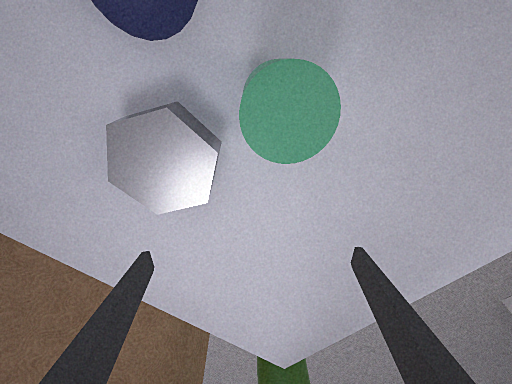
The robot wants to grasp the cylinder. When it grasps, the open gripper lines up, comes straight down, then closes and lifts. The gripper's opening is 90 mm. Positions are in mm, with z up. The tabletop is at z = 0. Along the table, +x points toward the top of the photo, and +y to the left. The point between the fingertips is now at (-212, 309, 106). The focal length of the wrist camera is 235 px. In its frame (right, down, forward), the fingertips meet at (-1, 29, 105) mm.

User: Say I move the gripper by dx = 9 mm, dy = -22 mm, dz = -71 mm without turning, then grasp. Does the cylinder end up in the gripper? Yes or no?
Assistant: No
